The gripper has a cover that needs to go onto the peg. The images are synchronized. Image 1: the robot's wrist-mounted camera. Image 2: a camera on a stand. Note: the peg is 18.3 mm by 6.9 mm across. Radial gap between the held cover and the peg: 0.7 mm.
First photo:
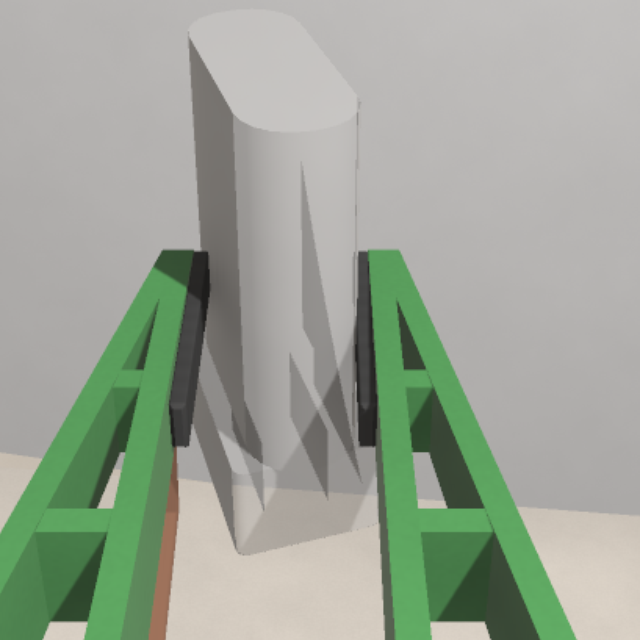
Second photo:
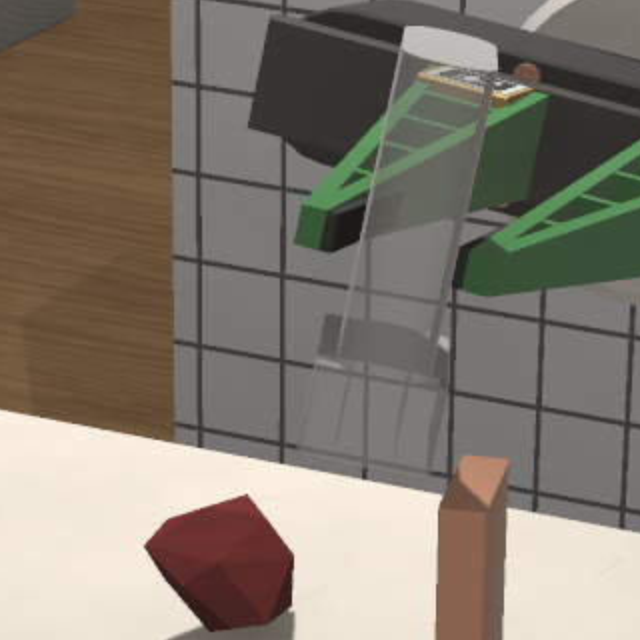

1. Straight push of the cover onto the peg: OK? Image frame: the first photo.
No. Tilt the cover's top 7.4 deg right and 11.3 deg to the far side, pivoting on its leading end. Twist it 10.5 deg clockwise, as seen from its top. Shift the cover 16.7 mm left and 0.7 mm to the far side. Then slide it straight on.
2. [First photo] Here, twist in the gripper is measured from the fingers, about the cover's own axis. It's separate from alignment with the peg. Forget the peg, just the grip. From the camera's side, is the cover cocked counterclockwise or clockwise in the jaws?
counterclockwise
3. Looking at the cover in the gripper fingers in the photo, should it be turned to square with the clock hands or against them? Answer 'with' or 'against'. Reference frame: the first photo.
with
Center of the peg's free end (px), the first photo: (151, 472)
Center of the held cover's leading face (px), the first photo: (278, 462)
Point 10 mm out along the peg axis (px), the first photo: (158, 407)
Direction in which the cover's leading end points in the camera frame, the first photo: [0.00, 0.86, 0.50]
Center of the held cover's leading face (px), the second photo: (365, 439)
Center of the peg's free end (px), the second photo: (474, 483)
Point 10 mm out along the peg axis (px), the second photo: (476, 419)
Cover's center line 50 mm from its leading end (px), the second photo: (438, 103)
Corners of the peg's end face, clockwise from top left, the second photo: (463, 454), (510, 459), (486, 512), (437, 507)
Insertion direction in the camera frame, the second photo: [-0.06, 0.94, 0.34]
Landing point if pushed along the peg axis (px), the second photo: (365, 464)
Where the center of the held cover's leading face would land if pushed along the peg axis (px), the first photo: (274, 487)
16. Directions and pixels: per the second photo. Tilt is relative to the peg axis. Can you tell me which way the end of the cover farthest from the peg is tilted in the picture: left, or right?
Right
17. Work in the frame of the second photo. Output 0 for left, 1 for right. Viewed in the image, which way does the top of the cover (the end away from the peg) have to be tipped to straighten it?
0
